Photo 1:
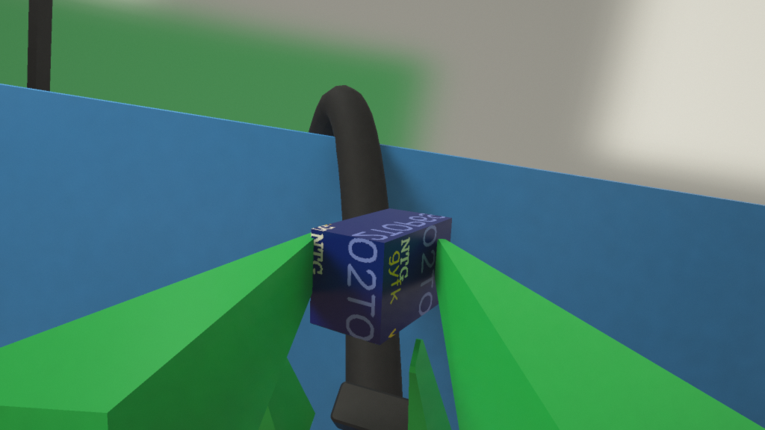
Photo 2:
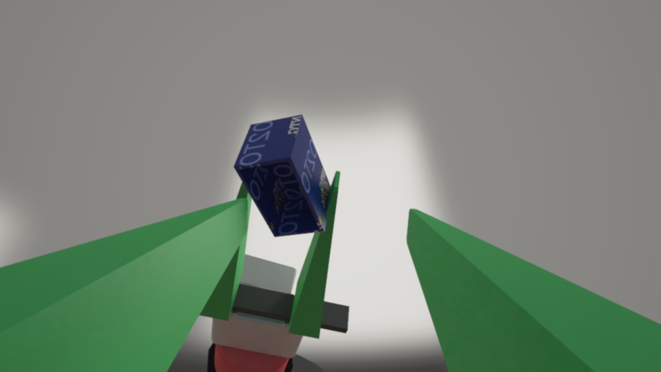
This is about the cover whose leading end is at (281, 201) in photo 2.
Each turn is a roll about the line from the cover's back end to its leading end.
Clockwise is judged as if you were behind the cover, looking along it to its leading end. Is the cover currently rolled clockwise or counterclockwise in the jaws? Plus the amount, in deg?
Clockwise, 30 deg
